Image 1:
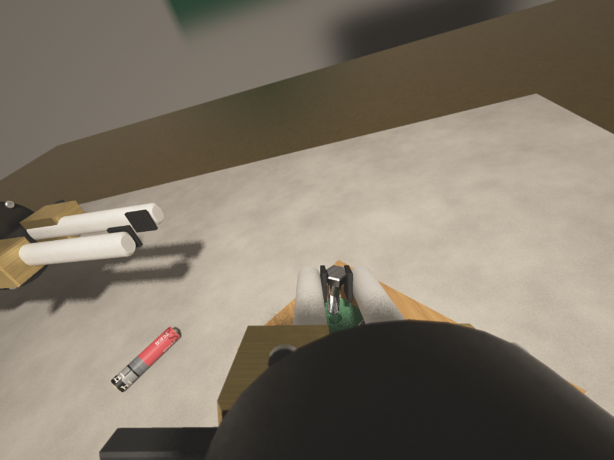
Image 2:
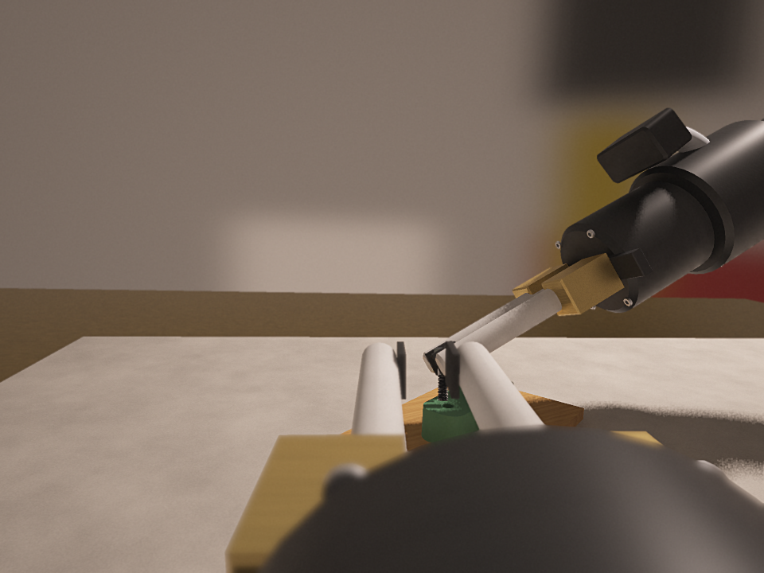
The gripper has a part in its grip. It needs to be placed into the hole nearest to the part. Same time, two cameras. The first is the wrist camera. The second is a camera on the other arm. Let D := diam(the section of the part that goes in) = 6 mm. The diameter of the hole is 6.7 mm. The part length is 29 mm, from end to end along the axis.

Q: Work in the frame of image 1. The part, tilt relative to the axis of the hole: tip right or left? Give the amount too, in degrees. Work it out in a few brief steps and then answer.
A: Tip at (333, 309)
20 mm back along its center line: (335, 284)
If it were straight, that would be at (324, 284)
The difference has a component of 10.1 px right
At about 2.04 px/mm, that's 10.1 / 2.04 = 5.0 mm
Its tail end leans asin(5.0 / 20) = 14° that way, so its tip points left
Answer: 14° left
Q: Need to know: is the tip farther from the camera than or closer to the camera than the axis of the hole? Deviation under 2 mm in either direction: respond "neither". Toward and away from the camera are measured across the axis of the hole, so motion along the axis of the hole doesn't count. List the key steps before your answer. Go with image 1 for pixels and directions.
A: Image 1: tip at (333, 309), hole at (335, 317)
Image 2: tip at (442, 400), hole at (447, 405)
Let g be the gap along the axis, d the offset away from image 1's camera, and s the offset to the right in image 1
s ≈ 0.6 mm
In image 1 it looks 4.1 mm out along the axis: 0.62 g + 0.78 d = 4.1
In image 2 it looks 2.4 mm out along the axis: 0.93 g - 0.19 d + 0.32 s = 2.4
Solving: g = 3.0 mm, d = 2.9 mm
Answer: farther
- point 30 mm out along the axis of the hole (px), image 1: (321, 279)
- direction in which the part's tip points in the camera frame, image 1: [0.01, 0.78, 0.62]
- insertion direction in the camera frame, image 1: [0.27, 0.77, 0.58]
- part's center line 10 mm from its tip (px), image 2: (442, 381)
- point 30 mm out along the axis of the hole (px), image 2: (450, 352)
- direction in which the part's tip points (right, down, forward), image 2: [-0.02, 0.99, -0.10]
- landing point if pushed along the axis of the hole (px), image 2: (442, 405)
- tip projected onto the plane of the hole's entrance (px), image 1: (334, 313)
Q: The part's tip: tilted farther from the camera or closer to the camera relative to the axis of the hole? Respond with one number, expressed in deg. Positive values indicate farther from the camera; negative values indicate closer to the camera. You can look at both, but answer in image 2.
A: -15
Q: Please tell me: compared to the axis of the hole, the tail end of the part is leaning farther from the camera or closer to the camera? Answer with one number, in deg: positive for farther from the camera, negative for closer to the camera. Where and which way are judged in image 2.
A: 15
